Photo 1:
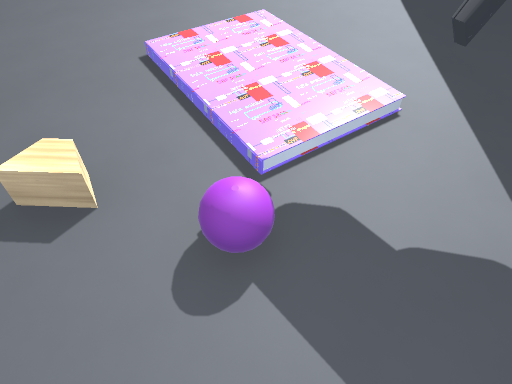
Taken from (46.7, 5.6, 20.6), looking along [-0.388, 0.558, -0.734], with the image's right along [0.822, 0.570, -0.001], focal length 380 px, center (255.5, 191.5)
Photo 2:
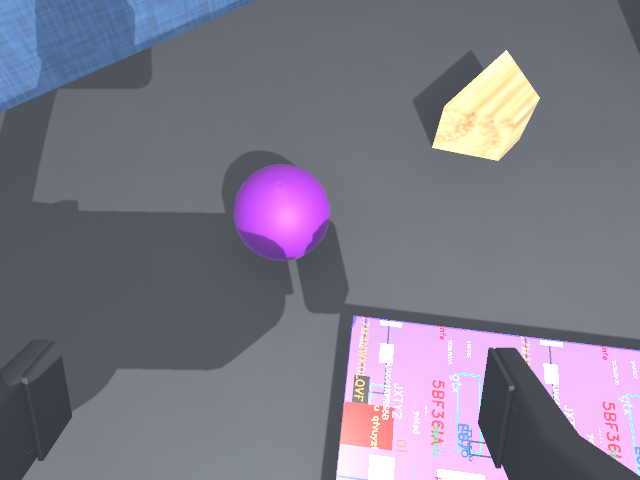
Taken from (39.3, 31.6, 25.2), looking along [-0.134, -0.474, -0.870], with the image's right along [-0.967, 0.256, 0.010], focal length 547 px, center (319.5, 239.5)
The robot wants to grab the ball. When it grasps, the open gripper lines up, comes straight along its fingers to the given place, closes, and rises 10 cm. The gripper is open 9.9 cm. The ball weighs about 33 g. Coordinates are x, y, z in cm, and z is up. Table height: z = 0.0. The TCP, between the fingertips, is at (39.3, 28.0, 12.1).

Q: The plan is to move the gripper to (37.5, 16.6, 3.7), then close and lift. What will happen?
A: It's held firmly, and lifts cleanly.

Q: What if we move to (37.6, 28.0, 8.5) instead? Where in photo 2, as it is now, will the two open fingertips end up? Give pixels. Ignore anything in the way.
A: (174, 397) and (504, 402)
